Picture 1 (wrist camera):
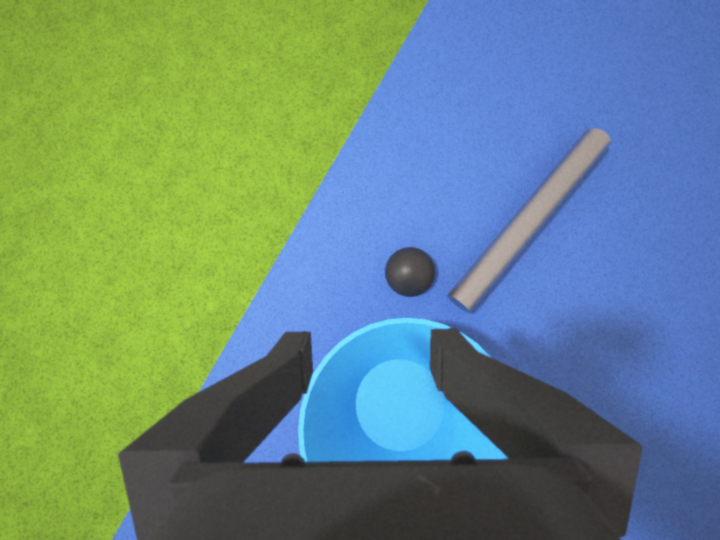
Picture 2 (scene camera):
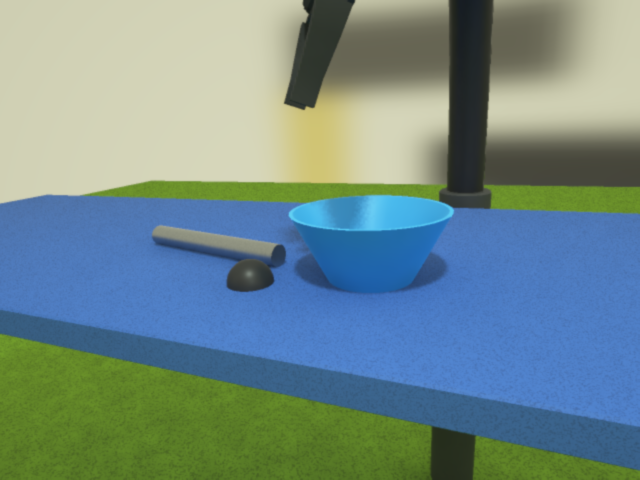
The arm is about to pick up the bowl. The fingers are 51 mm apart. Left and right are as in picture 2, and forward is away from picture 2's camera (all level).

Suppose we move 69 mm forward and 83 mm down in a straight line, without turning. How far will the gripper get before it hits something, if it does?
All the way
